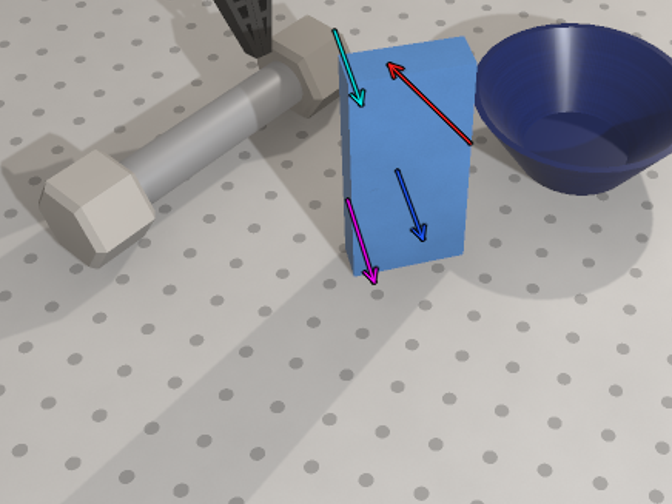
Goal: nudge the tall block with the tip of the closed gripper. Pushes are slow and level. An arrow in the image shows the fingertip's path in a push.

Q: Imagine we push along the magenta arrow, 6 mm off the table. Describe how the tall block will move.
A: It slides, and turns counterclockwise by about 50° (seen from above).
